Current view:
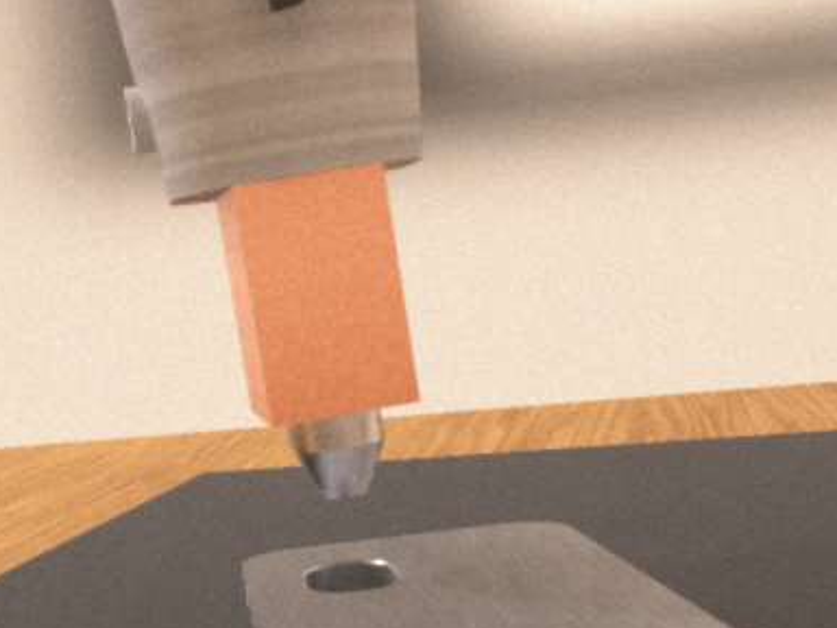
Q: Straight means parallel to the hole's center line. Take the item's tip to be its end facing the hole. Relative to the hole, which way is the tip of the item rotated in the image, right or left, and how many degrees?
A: Right, 4 degrees
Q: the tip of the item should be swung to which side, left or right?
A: left
